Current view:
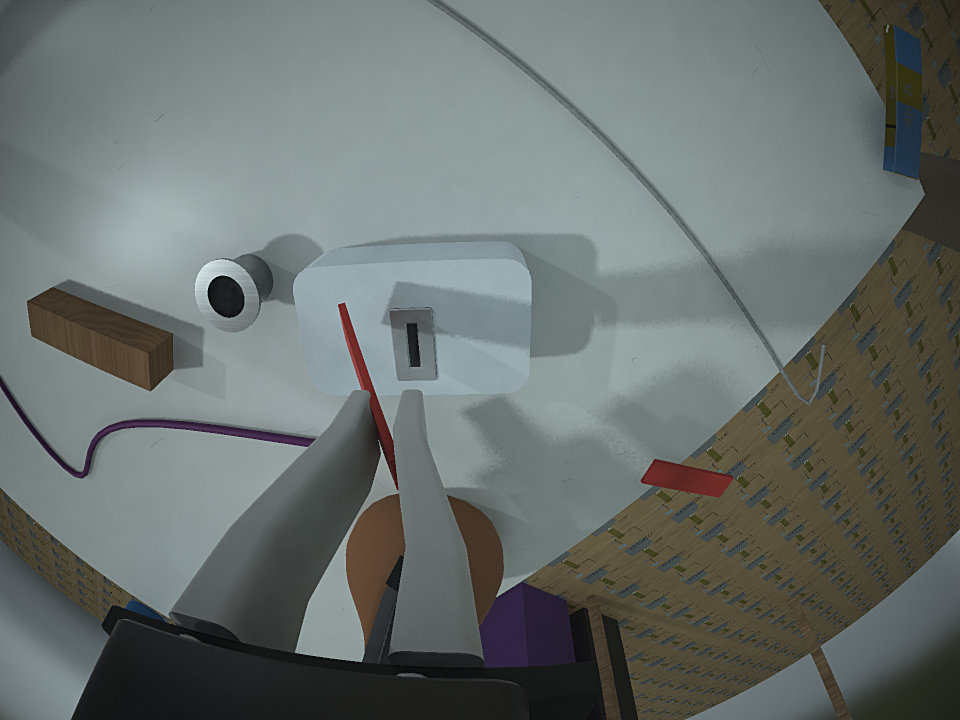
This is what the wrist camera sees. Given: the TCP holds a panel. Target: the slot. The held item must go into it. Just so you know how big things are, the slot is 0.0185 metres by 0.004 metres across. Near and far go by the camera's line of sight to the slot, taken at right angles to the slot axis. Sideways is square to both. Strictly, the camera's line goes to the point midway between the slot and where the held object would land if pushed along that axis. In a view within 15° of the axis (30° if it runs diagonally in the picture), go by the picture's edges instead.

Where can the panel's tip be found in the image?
(345, 321)
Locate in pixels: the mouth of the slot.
(413, 346)
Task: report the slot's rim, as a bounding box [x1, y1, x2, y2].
[406, 323, 420, 367]
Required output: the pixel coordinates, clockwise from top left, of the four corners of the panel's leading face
(337, 304), (344, 302), (352, 337), (345, 339)
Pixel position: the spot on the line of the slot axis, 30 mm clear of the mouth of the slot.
(401, 387)
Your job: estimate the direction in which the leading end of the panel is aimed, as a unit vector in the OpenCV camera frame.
[-0.41, -0.70, 0.59]
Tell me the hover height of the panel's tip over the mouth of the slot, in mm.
12 mm
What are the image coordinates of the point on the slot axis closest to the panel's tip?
(408, 361)
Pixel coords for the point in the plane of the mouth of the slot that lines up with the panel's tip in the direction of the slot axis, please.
(353, 308)
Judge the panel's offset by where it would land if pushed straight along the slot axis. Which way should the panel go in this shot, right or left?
It should go right.
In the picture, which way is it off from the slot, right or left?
left
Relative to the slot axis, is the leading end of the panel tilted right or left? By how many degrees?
left, 32 degrees
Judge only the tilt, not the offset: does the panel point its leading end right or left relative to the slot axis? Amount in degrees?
left, 32 degrees
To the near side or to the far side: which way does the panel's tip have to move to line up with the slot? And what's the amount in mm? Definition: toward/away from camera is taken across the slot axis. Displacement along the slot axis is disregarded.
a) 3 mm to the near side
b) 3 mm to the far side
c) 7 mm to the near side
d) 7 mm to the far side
b
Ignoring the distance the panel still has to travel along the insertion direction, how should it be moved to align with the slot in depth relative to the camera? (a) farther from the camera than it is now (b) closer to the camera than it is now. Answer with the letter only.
a
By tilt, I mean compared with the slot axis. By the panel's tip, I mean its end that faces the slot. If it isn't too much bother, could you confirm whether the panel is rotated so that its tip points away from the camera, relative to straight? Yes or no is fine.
No
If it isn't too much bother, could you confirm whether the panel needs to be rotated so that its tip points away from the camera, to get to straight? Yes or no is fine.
Yes
